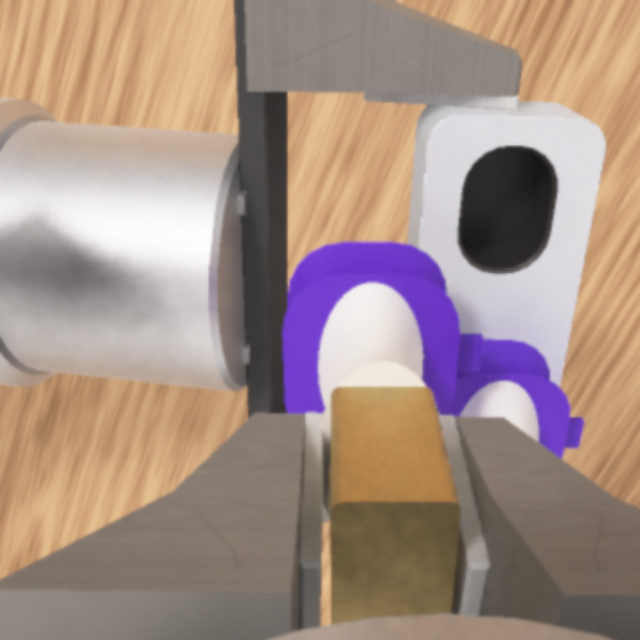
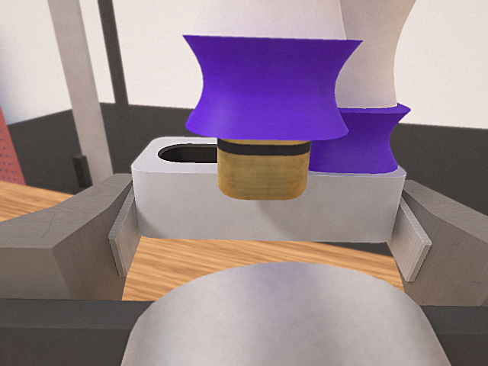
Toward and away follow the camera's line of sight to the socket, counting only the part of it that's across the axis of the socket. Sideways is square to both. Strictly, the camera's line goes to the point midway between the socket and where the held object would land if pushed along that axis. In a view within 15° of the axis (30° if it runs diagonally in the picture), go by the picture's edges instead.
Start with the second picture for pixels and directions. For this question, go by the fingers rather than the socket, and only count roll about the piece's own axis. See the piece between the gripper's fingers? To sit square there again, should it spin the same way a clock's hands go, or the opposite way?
It should spin the same way as a clock's hands, by 2°.

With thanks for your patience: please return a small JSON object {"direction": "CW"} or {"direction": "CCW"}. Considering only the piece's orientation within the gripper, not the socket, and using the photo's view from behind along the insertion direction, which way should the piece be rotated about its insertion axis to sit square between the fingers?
{"direction": "CW"}

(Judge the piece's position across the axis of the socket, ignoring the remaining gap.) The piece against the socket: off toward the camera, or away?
toward the camera

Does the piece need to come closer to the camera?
No.

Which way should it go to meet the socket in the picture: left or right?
Left

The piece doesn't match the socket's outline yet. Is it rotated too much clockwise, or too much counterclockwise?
It's rotated too much counterclockwise.

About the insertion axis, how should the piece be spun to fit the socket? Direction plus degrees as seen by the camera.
CW 2°
